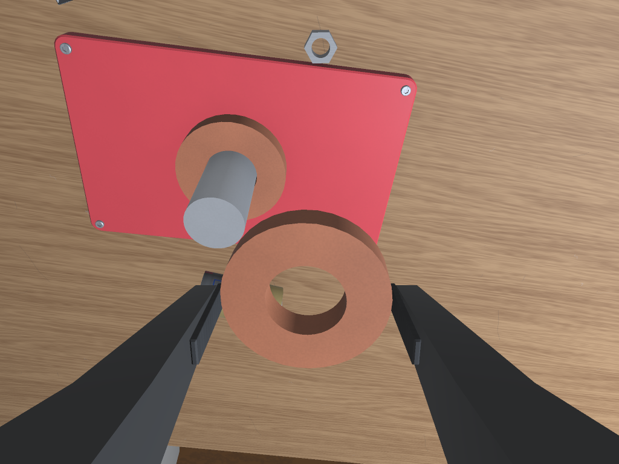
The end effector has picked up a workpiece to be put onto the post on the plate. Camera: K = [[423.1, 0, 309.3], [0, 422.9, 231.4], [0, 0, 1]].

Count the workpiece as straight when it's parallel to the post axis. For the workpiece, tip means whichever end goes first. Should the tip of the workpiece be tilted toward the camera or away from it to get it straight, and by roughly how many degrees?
Toward the camera, 9°
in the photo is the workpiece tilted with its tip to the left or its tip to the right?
right
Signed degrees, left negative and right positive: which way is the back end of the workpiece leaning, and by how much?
-5°
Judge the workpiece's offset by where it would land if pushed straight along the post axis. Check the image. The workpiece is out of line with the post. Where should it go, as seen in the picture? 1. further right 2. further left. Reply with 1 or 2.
2
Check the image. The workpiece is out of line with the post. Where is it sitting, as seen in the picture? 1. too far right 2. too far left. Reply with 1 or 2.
1
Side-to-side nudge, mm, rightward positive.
-38 mm
